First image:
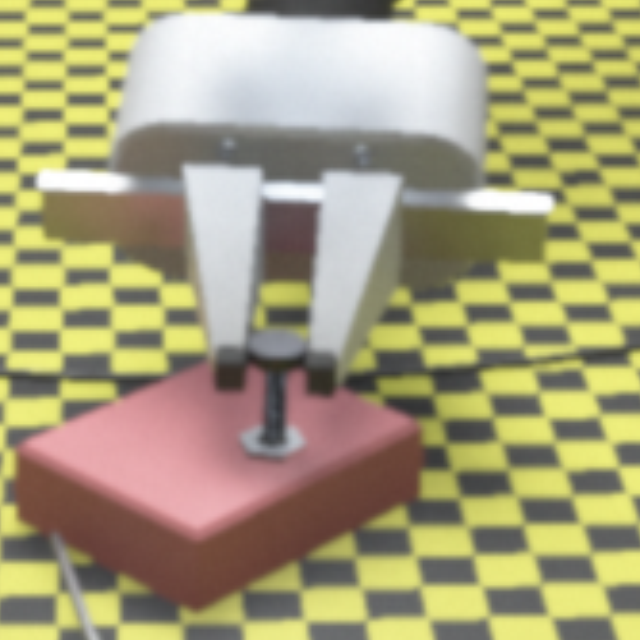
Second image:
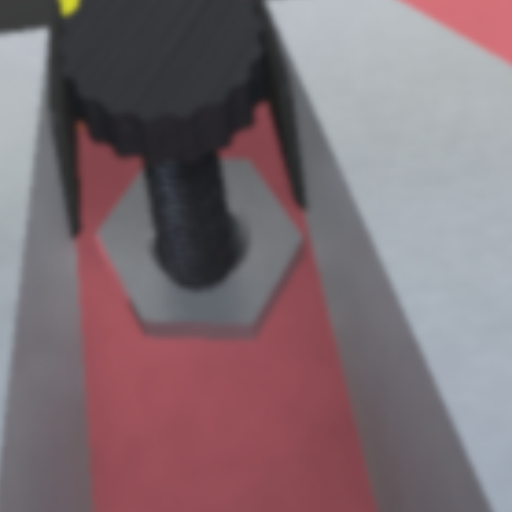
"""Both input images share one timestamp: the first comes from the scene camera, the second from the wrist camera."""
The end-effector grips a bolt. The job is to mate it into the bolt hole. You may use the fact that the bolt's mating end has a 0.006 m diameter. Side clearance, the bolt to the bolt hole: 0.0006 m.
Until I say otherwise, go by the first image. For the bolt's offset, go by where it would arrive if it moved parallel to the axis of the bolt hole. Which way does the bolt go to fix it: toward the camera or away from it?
Toward the camera, 2.1 mm.
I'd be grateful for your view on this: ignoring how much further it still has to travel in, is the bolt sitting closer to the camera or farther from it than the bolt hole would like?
farther
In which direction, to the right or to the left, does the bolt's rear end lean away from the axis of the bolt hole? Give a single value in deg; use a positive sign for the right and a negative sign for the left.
1
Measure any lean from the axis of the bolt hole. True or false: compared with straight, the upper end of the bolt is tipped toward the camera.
True
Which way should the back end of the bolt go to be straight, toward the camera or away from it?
Away from the camera, by 2°.
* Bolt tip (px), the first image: (274, 434)
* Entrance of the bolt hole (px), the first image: (272, 439)
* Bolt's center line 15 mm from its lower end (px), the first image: (276, 379)
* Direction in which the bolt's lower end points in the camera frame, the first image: [-0.04, 0.89, 0.46]
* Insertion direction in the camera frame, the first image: [-0.02, 0.90, 0.43]
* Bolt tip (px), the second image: (198, 258)
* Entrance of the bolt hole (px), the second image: (198, 235)
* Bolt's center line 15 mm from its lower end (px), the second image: (175, 130)
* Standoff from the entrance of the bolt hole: 0.2 mm
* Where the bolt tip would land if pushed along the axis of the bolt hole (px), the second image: (198, 260)
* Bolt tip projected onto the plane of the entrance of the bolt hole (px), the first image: (274, 435)
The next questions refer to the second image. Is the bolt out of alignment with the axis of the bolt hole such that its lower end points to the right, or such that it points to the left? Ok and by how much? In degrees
1 degree right
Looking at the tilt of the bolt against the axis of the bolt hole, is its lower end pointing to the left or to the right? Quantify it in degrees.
1 degree right
